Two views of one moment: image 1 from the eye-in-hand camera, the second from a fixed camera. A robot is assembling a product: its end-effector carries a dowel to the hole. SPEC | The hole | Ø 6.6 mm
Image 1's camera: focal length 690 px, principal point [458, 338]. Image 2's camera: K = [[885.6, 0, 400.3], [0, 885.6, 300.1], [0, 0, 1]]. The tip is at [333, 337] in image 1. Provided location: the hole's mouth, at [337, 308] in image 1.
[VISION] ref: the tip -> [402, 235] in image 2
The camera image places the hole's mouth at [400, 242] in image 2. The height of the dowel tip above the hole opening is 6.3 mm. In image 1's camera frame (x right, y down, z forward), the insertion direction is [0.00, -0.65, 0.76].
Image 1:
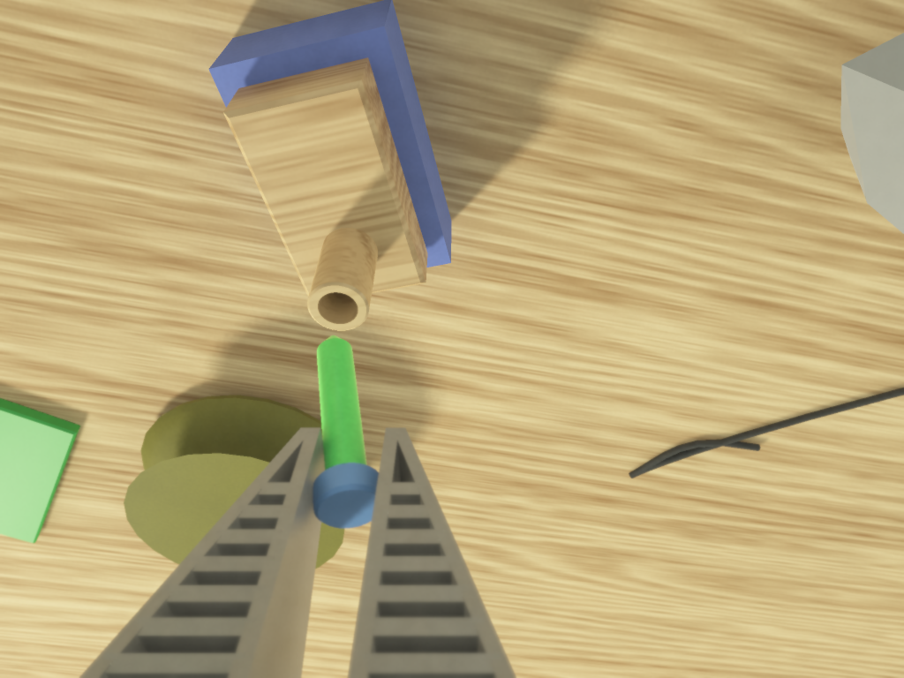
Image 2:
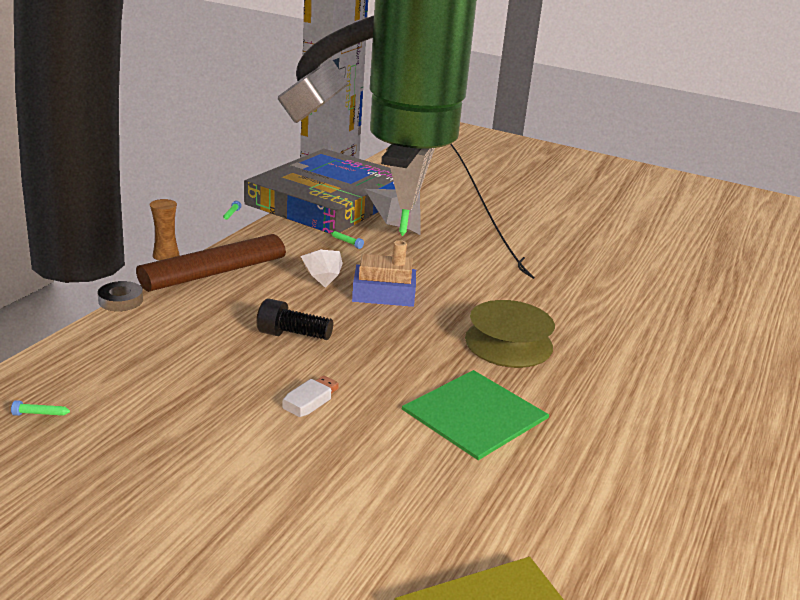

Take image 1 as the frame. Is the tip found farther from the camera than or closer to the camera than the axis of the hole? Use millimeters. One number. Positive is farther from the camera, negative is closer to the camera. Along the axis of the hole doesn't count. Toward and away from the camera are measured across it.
+1.0

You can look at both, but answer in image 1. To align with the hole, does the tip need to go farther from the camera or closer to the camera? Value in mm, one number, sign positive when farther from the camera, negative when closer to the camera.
-1.0

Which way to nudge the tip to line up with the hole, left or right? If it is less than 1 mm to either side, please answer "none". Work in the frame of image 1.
none

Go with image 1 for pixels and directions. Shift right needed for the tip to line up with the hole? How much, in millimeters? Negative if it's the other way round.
-0.2

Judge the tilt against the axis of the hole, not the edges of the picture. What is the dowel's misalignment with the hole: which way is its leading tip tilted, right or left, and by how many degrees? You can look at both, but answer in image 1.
Left, 11.1 degrees
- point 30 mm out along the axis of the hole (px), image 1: [307, 449]
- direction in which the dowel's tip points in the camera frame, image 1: [-0.20, -0.65, 0.74]
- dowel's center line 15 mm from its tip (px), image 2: [404, 216]
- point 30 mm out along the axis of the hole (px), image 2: [403, 206]
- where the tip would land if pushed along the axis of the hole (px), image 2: [401, 243]
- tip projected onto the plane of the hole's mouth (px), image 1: [338, 313]
